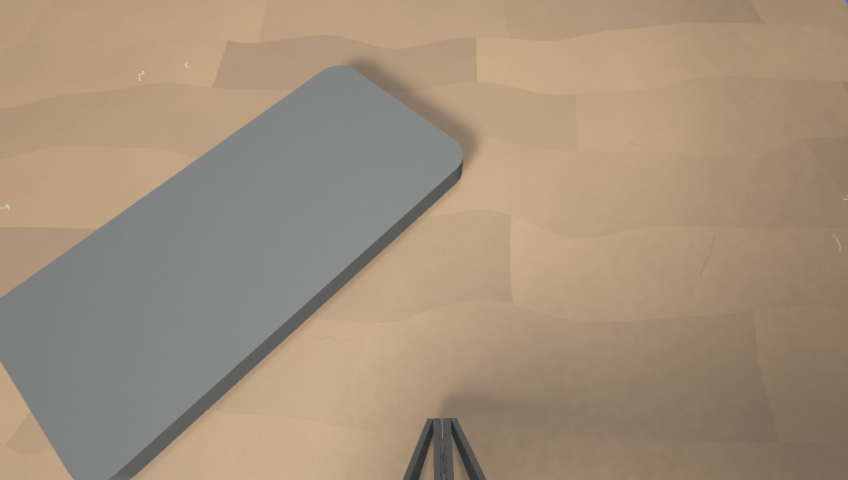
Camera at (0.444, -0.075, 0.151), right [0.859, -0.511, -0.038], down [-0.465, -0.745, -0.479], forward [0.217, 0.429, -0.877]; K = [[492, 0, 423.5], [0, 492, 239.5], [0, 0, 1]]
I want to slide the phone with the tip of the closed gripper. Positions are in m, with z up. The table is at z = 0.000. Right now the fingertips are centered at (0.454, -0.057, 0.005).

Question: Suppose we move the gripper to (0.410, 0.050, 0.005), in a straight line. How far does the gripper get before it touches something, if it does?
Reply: About 0.052 m

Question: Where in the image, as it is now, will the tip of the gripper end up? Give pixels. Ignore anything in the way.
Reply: (176, 219)

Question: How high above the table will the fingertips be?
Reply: 0.005 m
